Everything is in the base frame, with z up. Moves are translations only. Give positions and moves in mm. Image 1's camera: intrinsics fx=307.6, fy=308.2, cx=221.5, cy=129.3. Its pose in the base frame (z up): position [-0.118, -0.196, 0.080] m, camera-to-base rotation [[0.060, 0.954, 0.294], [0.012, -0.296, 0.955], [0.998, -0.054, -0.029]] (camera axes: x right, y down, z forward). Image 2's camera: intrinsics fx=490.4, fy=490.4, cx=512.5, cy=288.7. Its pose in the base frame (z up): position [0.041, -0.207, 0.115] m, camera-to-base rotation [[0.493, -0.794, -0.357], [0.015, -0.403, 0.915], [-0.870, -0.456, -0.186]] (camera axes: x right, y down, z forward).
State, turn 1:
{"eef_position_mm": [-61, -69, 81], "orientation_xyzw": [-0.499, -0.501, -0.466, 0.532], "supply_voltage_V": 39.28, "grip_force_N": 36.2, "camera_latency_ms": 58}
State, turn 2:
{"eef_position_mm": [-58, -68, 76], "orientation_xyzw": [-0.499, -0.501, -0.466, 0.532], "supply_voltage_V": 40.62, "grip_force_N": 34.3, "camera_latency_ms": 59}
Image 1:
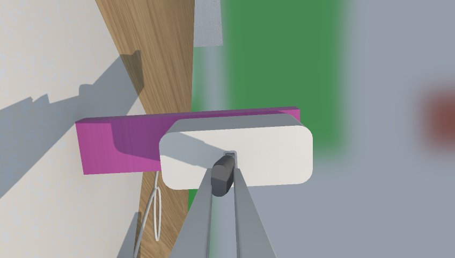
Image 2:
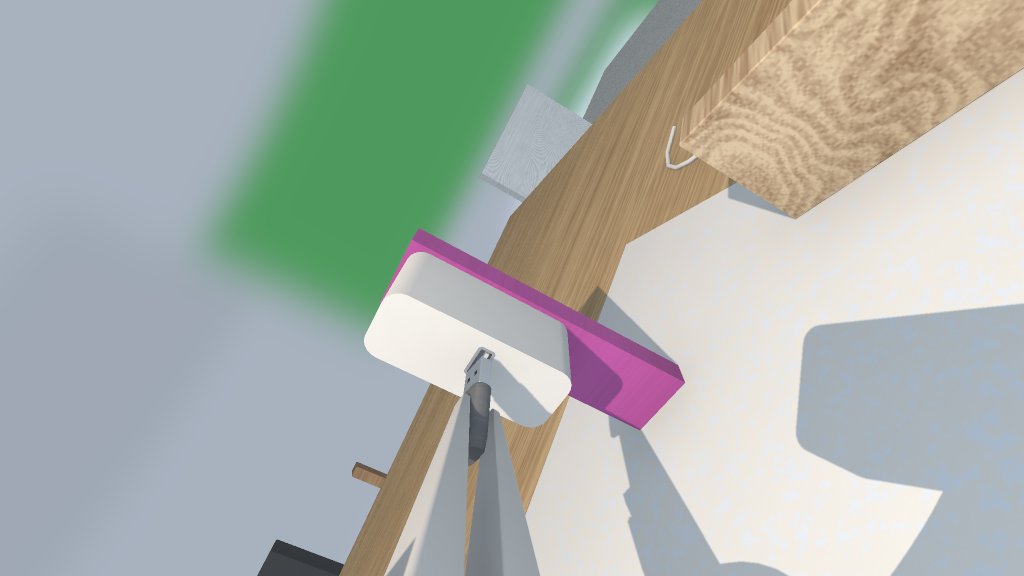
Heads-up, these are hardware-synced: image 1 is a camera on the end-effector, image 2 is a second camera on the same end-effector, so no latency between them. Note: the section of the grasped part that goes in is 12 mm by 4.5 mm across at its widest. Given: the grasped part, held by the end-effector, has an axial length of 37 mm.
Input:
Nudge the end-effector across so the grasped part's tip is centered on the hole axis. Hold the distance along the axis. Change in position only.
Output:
[0, 0, 0]

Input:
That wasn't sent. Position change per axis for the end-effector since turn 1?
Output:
[3, 1, -5]

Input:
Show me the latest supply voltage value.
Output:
40.62 V
